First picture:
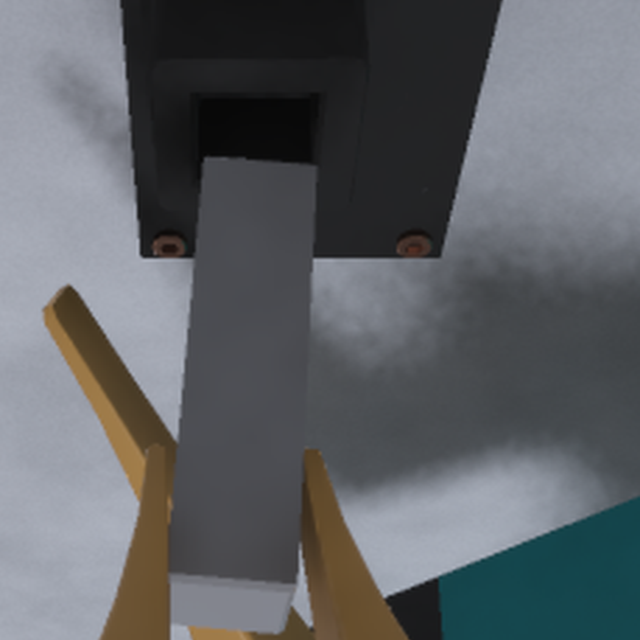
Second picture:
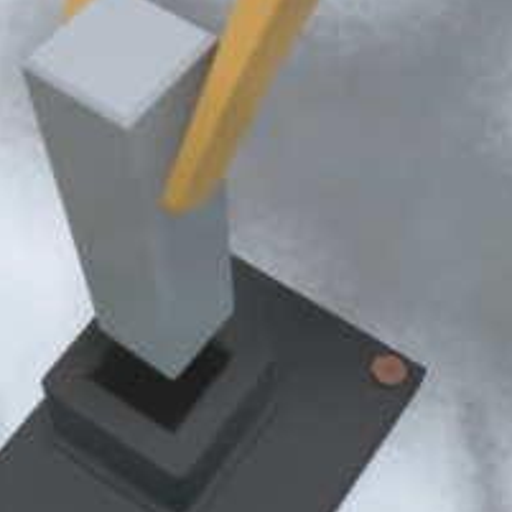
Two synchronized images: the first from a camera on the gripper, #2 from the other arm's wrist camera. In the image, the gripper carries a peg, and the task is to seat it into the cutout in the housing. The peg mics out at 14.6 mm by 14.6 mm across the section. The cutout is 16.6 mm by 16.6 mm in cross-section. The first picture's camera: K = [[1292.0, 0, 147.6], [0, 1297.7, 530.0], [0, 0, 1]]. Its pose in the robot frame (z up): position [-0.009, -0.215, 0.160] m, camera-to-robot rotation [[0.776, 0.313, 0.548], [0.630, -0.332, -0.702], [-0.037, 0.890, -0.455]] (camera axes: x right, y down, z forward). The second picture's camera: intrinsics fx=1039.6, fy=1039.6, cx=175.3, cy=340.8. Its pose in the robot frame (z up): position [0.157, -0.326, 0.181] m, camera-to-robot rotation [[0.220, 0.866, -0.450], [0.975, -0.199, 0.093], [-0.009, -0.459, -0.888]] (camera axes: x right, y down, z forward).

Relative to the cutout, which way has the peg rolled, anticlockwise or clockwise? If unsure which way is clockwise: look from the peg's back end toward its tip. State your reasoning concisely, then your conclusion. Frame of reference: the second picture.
Across its tip, its midline runs from [139, 352] to [193, 292]
Matched to the cutout, that would run from [141, 354] to [191, 291]
So it's rolled about 3° clockwise
=> Clockwise
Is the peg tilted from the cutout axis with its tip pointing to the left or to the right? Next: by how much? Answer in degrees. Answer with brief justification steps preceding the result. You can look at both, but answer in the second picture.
Tip at [166, 322]
50 mm back along its center line: [128, 106]
If it were straight, that would be at [159, 106]
The difference has a component of 30.8 px to the left
At about 9.07 px/mm, that's 30.8 / 9.07 = 3.4 mm
Its back end leans asin(3.4 / 50) = 4° that way, so its tip points to the right
=> 4° right
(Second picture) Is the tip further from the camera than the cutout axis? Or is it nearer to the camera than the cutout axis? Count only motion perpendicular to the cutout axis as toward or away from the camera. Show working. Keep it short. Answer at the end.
The second picture: tip at [166, 322], cutout at [160, 364]
The first picture: tip at [255, 193], cutout at [256, 142]
Let g be the gap along the axis, d the offset away from the second picture's camera, and s the offset to the right in the second picture
s ≈ 1.2 mm
In the second picture it looks 6.5 mm out along the axis: 0.44 g + 0.9 d - 0.01 s = 6.5
In the first picture it looks 6.6 mm out along the axis: 0.72 g - 0.56 d - 0.41 s = 6.6
Solving: g = 11.2 mm, d = 1.8 mm
=> Further
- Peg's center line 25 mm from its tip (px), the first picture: [244, 353]
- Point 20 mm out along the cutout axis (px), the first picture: [256, 256]
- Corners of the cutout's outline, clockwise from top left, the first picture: [195, 97], [320, 96], [312, 183], [197, 183]
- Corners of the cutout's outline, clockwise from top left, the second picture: [149, 302], [232, 353], [172, 431], [88, 375]
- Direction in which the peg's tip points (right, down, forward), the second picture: [0.08, 0.46, 0.89]
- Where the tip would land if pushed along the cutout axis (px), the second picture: [168, 354]
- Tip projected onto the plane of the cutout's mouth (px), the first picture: [255, 130]
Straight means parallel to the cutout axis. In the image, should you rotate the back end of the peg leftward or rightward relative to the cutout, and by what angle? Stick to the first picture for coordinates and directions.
Rightward, 3°
